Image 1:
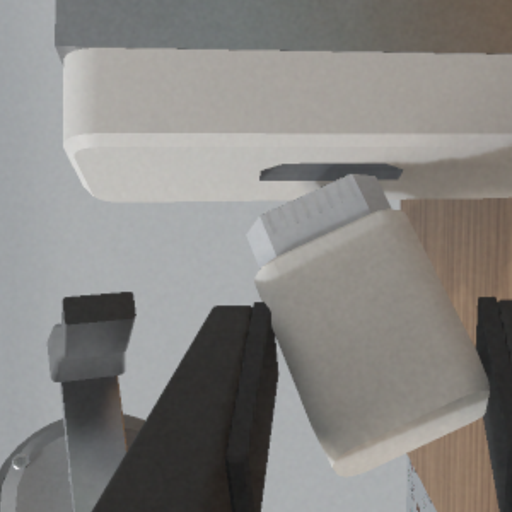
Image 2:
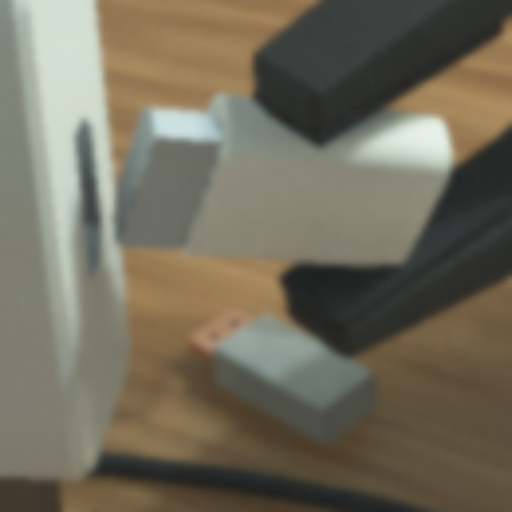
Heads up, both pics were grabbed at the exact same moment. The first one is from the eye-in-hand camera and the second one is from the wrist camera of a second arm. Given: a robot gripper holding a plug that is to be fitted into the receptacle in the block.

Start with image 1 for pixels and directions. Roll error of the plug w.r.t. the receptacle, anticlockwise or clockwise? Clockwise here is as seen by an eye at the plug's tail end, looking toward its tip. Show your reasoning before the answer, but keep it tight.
Across its tip, its midline runs from (247, 236) to (375, 177)
Matched to the receptacle, that would run from (243, 225) to (376, 188)
So it's rolled about 16° anticlockwise
Final answer: anticlockwise

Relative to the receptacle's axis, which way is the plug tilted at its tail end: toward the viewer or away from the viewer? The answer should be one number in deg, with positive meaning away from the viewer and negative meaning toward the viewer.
-20

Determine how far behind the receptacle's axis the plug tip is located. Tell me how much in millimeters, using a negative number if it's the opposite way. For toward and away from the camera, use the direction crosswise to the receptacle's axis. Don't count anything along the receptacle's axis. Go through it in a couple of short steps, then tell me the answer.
Image 1: tip at (311, 206), receptacle at (332, 172)
Image 2: tip at (131, 170), receptacle at (89, 194)
Let g be the gap along the axis, d the offset away from image 1's camera, and s the offset to the right in image 1
s ≈ -3.2 mm
In image 1 it looks 4.7 mm out along the axis: 0.95 g + 0.32 d = 4.7
In image 2 it looks -3.0 mm across the axis (down is positive): 0.63 d + 0.78 s = -3.0
Solving: g = 5.2 mm, d = -0.8 mm
Final answer: -0.8
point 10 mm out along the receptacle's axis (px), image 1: (335, 239)
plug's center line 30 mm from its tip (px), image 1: (393, 386)
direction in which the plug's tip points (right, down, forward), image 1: [-0.38, -0.79, 0.47]
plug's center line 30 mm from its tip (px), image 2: (365, 188)
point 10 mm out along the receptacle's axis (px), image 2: (171, 196)
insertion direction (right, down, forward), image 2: [-0.99, -0.02, 0.13]
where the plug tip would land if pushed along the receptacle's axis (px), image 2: (88, 168)
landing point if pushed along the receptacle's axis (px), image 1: (309, 171)

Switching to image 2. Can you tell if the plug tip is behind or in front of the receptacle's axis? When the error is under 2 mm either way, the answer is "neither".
neither

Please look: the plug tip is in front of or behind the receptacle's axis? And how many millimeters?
in front, 1.3 mm

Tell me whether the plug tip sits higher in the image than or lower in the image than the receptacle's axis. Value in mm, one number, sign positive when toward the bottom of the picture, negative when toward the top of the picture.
-3.0

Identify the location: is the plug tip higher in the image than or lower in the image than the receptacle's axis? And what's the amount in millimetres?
higher, 3.0 mm
